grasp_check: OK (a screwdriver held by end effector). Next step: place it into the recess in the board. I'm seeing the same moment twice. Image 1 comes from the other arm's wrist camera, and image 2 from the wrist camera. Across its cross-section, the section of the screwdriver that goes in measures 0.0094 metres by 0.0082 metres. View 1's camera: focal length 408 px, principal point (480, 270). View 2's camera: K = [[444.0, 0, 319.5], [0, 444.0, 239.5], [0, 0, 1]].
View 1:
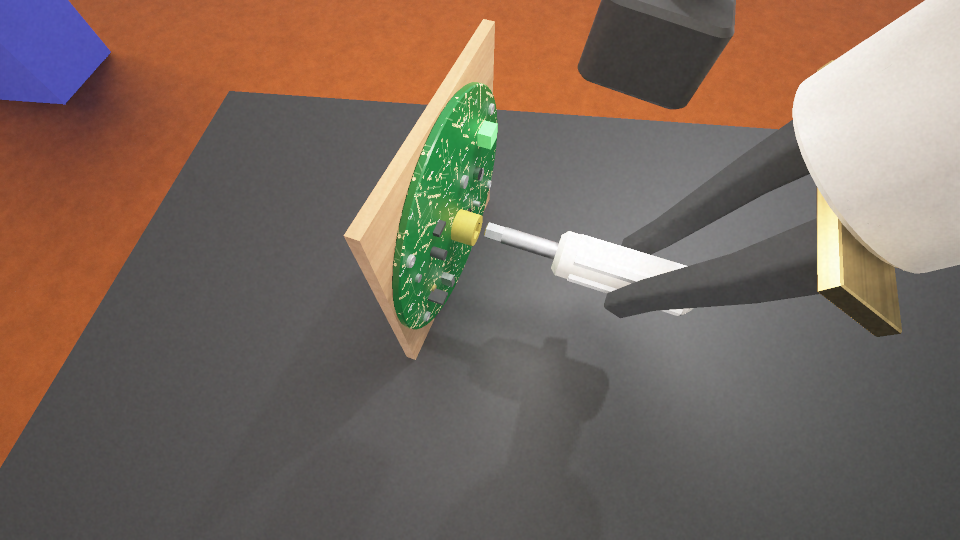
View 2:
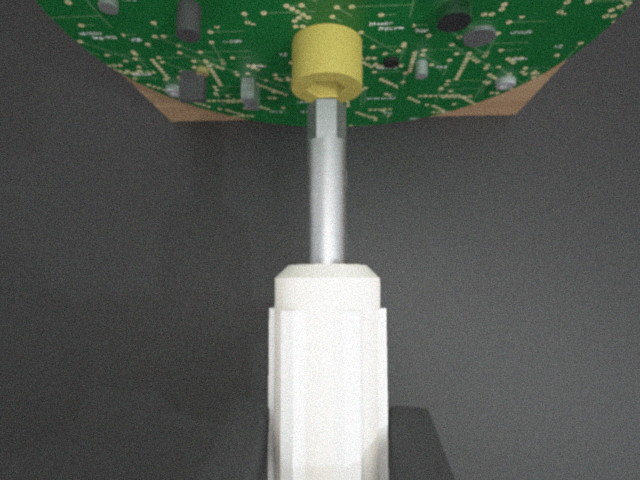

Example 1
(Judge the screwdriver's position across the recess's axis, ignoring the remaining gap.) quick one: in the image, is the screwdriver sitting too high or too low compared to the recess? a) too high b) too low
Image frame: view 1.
a
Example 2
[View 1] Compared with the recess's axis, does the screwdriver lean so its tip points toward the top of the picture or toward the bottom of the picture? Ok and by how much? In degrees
Up, 0.2 deg
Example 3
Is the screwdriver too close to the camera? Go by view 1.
Yes.
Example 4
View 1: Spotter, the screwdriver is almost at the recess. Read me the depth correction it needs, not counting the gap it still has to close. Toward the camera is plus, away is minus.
-3.1 mm
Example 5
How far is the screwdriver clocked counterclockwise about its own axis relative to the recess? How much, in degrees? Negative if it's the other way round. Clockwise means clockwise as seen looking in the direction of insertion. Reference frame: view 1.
-2.0
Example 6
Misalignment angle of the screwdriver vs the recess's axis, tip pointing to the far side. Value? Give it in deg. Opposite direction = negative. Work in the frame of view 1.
-1.0
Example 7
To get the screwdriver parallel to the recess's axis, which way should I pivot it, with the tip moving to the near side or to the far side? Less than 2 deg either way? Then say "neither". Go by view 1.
neither
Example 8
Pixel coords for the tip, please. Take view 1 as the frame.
(486, 229)
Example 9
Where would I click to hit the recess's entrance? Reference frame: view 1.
(477, 230)
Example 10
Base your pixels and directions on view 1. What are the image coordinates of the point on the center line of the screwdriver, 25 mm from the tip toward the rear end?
(529, 243)
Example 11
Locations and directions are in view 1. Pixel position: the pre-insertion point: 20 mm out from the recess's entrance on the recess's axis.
(510, 241)
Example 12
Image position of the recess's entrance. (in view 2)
(326, 89)
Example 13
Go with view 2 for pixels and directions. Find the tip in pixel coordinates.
(326, 103)
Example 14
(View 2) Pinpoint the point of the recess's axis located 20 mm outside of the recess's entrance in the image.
(326, 165)
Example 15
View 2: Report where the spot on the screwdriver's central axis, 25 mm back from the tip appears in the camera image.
(326, 203)
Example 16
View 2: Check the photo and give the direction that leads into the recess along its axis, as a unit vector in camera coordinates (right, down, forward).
[0.01, -0.99, 0.11]
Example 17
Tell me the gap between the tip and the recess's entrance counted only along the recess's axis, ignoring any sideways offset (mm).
5.5 mm
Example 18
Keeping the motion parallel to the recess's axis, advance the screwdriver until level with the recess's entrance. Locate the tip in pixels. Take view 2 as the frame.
(326, 82)
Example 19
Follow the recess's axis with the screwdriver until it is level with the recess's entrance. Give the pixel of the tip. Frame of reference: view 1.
(477, 226)
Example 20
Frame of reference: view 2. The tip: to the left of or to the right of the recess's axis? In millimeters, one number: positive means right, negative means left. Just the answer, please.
-0.1
